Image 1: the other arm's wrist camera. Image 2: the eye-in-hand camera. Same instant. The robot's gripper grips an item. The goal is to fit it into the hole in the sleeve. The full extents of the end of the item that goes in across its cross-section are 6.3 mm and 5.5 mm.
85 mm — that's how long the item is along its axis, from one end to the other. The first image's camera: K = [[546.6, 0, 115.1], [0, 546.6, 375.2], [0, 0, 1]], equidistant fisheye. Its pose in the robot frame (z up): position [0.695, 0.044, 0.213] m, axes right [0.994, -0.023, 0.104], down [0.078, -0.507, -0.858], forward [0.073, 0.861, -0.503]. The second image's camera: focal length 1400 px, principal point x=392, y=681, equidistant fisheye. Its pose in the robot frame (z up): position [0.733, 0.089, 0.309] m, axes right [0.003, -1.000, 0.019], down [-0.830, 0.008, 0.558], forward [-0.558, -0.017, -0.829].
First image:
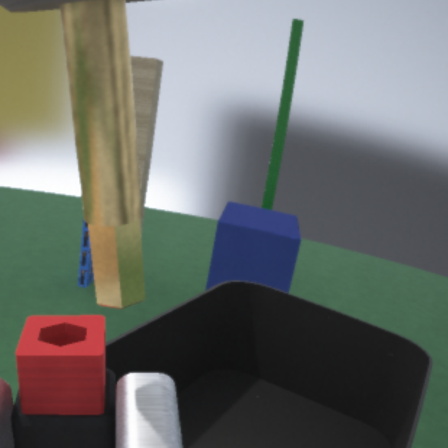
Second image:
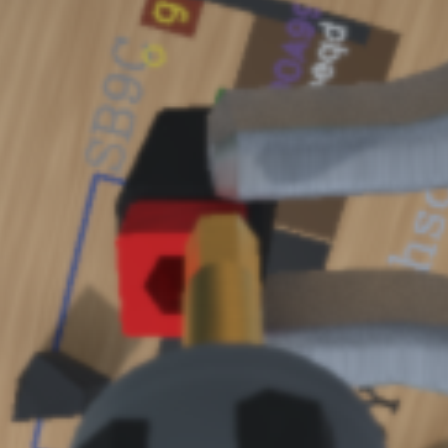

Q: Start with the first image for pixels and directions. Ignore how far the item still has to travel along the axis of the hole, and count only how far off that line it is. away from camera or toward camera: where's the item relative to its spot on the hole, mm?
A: toward camera, 5.2 mm

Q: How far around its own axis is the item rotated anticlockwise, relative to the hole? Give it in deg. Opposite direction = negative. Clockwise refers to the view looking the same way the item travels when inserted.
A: +2

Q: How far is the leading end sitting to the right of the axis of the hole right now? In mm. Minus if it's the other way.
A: +7.2

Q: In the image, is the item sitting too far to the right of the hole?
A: Yes

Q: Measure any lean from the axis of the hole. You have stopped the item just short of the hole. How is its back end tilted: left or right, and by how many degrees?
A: Left, 5°

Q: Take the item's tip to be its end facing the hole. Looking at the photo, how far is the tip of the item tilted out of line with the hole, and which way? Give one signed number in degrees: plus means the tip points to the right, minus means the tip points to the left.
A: 5°

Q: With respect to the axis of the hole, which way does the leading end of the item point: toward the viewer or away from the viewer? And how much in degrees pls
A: 5° away

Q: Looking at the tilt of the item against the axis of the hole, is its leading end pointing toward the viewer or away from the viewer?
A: away
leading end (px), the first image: x=120, y=297
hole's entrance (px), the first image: x=62, y=334
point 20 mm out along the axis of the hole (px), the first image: x=56, y=179
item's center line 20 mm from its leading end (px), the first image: x=104, y=125
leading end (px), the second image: x=221, y=240
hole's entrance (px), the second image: x=179, y=285
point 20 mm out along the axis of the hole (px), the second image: x=152, y=382
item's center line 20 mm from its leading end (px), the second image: x=223, y=358
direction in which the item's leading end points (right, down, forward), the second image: [-0.11, -0.70, 0.70]
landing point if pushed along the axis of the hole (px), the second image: x=228, y=212
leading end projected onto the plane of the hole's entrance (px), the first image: x=120, y=351

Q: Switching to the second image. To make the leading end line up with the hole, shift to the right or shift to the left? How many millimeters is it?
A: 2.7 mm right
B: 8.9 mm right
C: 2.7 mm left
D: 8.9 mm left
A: C

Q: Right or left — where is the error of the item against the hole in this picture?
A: Right

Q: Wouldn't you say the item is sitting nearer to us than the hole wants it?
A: Yes

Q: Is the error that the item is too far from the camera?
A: No
